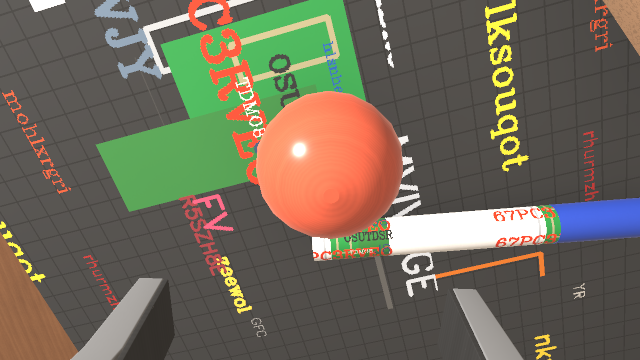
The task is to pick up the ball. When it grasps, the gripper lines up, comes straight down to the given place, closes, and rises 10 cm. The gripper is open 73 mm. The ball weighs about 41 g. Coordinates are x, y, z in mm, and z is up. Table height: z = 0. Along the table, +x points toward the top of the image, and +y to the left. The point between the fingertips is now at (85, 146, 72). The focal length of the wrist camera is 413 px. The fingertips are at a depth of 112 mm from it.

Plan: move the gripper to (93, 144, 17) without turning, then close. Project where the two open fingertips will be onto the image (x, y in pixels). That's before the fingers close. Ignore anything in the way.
(220, 194) and (409, 201)

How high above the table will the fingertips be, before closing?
17 mm

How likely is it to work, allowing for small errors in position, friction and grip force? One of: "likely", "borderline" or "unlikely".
borderline

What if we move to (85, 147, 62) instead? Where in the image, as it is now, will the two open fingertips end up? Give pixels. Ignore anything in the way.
(179, 285) and (429, 294)

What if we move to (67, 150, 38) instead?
(196, 284) and (397, 290)

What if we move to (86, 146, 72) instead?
(171, 302) and (442, 311)

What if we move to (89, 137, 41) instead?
(226, 235) and (444, 243)

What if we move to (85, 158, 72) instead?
(126, 307) and (396, 316)

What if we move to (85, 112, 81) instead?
(294, 334) and (586, 343)

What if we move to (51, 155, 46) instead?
(183, 334) and (386, 341)

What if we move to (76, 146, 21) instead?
(217, 237) and (404, 244)
